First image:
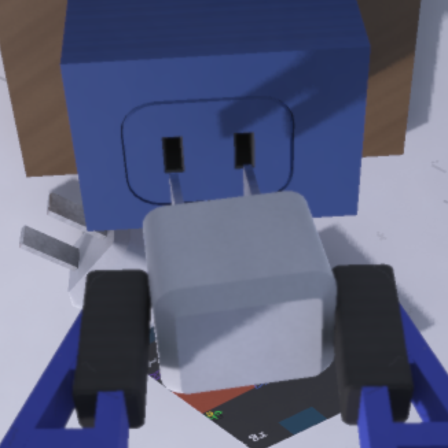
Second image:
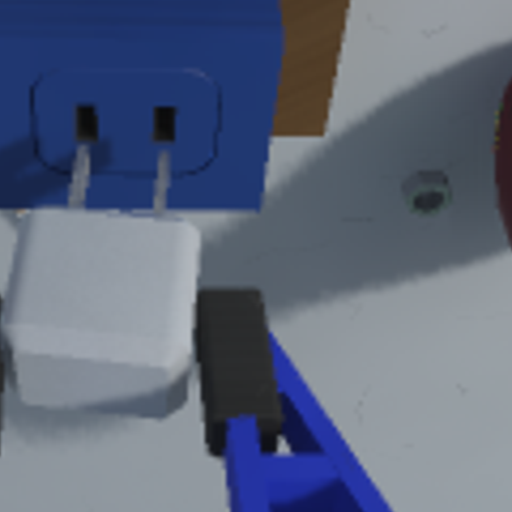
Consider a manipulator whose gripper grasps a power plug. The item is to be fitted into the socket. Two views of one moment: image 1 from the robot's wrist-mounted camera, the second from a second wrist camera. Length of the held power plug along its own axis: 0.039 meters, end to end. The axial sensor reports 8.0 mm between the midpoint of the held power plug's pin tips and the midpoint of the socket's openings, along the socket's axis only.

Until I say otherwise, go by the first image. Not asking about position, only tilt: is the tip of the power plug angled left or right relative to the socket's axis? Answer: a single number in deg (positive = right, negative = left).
-5.6
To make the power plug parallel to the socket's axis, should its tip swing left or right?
Right
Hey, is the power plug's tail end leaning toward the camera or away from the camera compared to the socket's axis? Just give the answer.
Toward
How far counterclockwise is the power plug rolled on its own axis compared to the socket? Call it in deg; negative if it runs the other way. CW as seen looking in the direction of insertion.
0.0
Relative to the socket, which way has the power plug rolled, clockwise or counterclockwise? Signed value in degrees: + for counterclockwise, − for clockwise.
0.0
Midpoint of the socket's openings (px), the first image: [208, 152]
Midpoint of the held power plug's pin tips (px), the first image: [211, 182]
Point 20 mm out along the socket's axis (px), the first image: [214, 232]
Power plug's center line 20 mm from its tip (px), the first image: [229, 258]
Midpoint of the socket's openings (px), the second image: [124, 124]
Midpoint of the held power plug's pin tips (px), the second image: [124, 159]
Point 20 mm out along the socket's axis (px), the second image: [122, 217]
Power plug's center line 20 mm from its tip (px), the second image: [108, 266]
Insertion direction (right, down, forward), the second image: [0.05, -0.71, 0.70]
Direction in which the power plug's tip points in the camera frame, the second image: [0.14, -0.77, 0.62]
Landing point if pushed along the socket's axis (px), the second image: [124, 124]
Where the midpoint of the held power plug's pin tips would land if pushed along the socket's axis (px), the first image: [208, 152]
